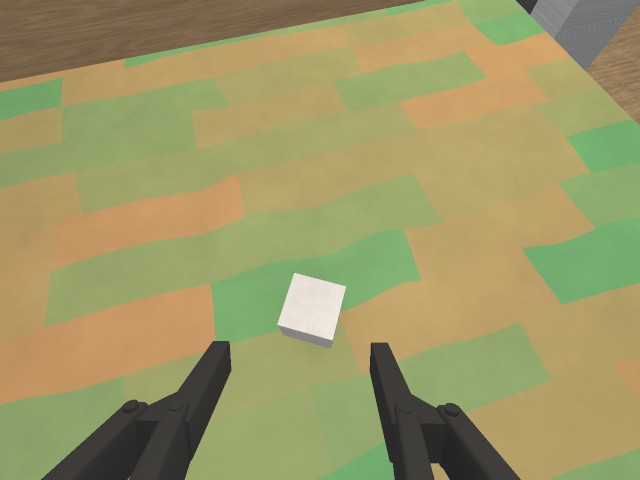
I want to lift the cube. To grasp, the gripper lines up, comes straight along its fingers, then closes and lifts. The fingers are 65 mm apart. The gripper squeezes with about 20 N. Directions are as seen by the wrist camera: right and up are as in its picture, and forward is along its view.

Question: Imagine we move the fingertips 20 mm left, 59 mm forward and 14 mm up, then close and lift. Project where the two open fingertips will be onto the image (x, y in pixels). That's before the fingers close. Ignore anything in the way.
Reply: [225, 301] and [325, 302]

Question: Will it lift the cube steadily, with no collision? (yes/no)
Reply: no

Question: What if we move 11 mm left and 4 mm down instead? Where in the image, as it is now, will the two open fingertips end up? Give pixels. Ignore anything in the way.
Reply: [206, 364] and [345, 365]

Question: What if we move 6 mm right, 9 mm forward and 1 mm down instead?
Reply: [247, 352] and [379, 353]

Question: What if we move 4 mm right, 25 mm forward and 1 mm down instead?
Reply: [250, 341] and [370, 342]

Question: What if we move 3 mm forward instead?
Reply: [232, 354] and [369, 355]
